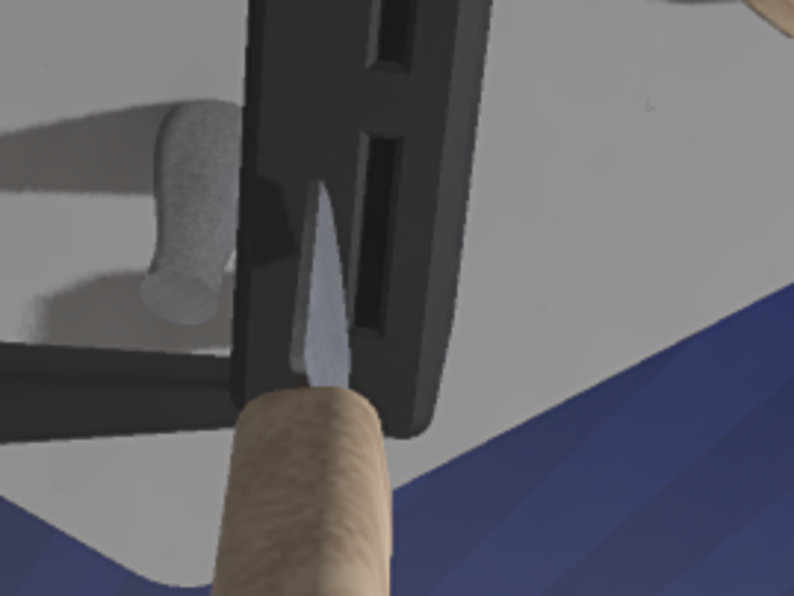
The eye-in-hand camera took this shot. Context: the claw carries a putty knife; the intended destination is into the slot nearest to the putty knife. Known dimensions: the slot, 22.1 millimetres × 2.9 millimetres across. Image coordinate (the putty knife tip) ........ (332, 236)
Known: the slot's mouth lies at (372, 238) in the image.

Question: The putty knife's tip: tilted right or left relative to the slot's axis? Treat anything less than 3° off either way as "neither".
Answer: left
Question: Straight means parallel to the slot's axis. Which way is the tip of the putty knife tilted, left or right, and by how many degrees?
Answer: Left, 7 degrees
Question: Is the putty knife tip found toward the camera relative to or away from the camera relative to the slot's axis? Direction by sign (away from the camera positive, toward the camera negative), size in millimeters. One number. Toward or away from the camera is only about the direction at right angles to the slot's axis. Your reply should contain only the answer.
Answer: -0.2
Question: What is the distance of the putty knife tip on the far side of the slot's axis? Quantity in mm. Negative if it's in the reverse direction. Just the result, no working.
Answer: -0.2
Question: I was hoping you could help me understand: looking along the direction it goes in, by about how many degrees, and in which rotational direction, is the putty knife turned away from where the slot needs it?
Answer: 12° counterclockwise
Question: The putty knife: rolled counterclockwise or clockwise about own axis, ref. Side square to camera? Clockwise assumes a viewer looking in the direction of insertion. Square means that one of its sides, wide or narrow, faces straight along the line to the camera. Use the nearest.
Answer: counterclockwise
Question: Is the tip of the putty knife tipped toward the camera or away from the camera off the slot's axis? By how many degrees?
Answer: 0°
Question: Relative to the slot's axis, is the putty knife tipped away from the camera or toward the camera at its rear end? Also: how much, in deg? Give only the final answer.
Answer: 0°
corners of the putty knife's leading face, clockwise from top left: (324, 202), (330, 202), (341, 268), (335, 269)
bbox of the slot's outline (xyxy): [351, 139, 395, 332]
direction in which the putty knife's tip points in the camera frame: [0.06, -0.60, 0.80]
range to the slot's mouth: 21.4 cm
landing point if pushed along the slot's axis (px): (336, 225)
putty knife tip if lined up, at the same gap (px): (369, 250)
